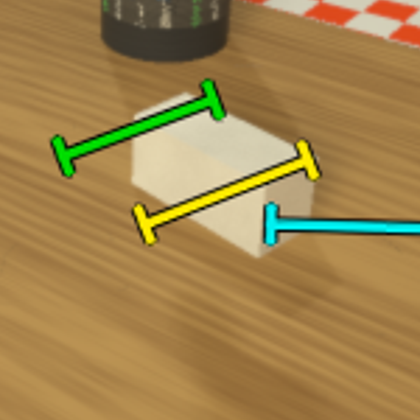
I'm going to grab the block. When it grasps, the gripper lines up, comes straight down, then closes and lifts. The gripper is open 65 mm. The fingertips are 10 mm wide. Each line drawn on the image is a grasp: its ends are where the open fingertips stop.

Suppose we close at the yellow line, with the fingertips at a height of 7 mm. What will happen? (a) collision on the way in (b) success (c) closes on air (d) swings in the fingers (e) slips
b
